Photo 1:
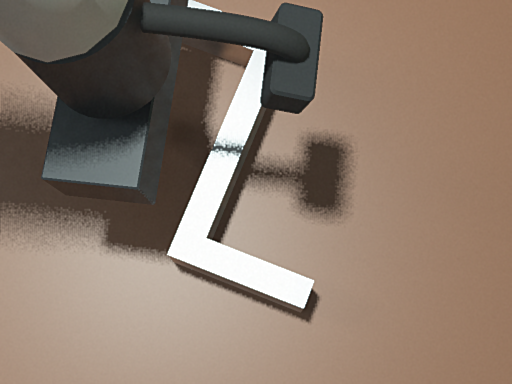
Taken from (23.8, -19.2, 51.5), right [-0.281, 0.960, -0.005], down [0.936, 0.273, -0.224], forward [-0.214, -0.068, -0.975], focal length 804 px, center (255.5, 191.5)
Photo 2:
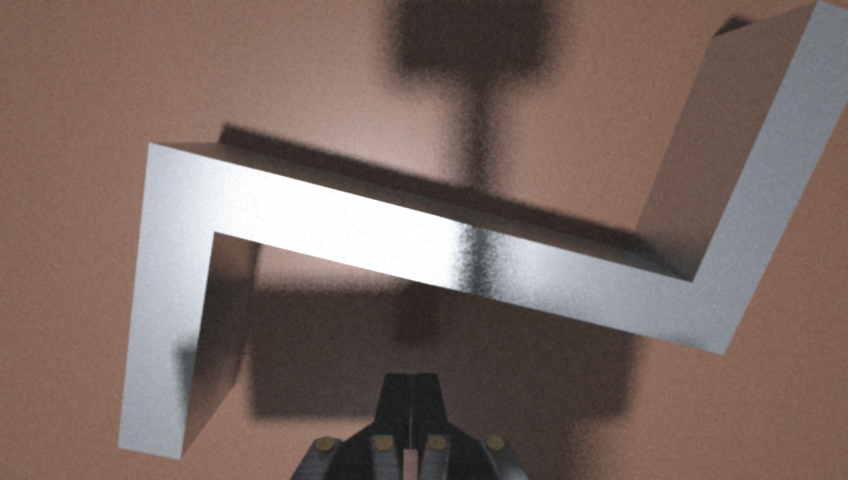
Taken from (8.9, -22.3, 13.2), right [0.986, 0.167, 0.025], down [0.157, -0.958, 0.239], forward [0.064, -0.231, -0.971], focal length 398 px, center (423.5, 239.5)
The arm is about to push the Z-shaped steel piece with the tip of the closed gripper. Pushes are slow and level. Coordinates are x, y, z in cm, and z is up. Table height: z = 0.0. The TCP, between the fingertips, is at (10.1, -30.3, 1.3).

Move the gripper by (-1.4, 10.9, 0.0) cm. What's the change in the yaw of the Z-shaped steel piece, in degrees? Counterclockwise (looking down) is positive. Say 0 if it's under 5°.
-21

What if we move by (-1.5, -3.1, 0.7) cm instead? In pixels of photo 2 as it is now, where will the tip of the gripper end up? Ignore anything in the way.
(353, 472)
